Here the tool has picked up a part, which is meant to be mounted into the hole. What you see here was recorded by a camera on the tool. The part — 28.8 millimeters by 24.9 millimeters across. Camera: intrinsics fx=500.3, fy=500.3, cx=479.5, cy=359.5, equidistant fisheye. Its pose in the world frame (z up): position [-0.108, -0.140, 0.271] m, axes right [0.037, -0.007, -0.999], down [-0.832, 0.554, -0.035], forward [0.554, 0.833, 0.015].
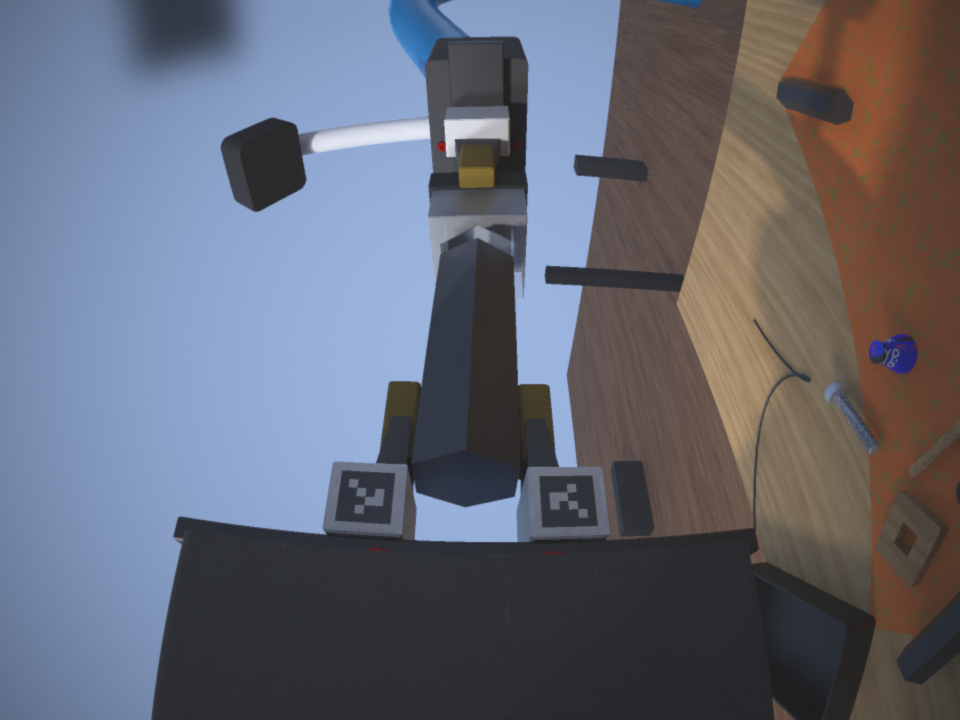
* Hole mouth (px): (478, 260)
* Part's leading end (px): (476, 272)
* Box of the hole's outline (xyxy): [443, 229, 513, 289]
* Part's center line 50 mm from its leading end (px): (470, 381)
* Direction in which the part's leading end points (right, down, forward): [0.03, -0.73, 0.68]
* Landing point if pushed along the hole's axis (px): (476, 255)
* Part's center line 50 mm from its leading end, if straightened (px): (474, 382)

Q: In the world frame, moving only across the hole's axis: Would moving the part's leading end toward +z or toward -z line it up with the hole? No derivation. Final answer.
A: -z

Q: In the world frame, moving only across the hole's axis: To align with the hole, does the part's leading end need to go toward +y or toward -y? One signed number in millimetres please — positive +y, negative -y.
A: 2

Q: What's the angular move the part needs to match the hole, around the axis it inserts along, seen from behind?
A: 2.9 degrees counterclockwise

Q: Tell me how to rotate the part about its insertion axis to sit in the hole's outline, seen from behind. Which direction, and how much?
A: Counterclockwise, 2.9 degrees

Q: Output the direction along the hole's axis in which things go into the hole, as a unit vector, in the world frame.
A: [0.99, 0.15, 0.03]

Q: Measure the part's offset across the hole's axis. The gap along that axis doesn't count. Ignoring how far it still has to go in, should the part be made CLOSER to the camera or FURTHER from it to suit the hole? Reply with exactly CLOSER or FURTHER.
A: FURTHER

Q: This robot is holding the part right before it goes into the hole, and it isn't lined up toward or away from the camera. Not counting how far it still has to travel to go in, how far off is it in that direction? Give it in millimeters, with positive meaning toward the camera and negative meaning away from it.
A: +2 mm

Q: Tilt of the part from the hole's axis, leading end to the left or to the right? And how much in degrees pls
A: Right, 1.2°

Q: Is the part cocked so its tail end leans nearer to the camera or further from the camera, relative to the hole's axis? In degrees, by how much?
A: Nearer, 0.5°

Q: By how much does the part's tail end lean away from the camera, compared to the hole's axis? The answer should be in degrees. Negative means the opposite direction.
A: -0.5
